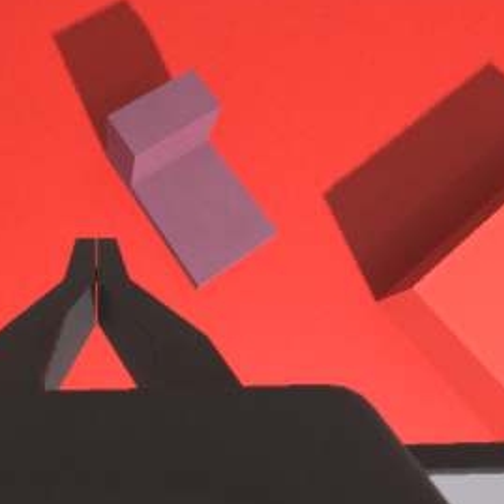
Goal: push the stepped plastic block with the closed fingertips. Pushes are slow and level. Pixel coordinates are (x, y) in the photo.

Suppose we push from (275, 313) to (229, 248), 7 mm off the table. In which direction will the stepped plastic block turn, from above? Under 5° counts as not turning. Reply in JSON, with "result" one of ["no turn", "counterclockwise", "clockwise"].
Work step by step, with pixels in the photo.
In the photo, it goes mostly up.
The center of mass is at (174, 159). Projected to the push's height, it's at (171, 168).
The push's line passes through the center of mass.
Pushing up, through the center of mass, slides it with almost no turn.
Answer: {"result": "no turn"}
